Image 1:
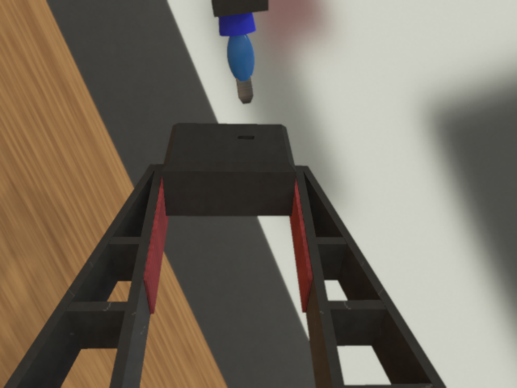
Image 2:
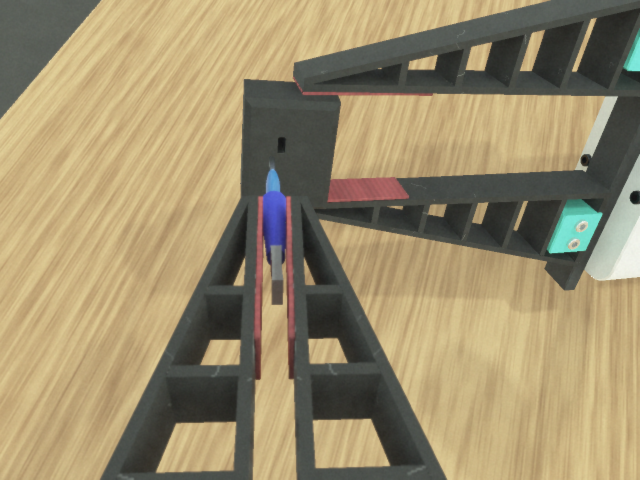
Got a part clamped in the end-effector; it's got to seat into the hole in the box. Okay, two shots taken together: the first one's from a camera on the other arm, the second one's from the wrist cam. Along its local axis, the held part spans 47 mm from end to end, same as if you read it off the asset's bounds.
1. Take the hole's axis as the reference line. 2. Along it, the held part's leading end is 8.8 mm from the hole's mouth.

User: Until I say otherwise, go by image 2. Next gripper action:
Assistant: Tilt the part's back end 3 deg right and 8 deg closer to the camera, pivoting on its tip. Turn it 4 deg clockwise, as seen from its back end. Move the part 3.2 mm right and 0.8 mm farther from the camera. Then guide it straight in.

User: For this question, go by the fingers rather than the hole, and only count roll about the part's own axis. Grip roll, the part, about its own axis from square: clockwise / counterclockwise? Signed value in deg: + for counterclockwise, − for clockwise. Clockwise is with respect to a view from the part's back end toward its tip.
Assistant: 0
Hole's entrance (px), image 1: (245, 137)
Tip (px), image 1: (246, 103)
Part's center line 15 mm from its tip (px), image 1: (239, 48)
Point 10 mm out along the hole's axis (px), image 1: (246, 104)
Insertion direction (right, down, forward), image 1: [-0.03, 0.83, 0.56]
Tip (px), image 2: (271, 159)
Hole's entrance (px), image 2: (281, 145)
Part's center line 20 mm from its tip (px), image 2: (273, 208)
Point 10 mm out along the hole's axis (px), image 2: (284, 162)
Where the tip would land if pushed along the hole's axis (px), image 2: (269, 144)
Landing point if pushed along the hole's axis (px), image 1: (246, 132)

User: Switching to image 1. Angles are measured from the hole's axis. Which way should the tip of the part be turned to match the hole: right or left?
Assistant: Left

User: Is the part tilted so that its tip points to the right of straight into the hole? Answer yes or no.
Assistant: yes
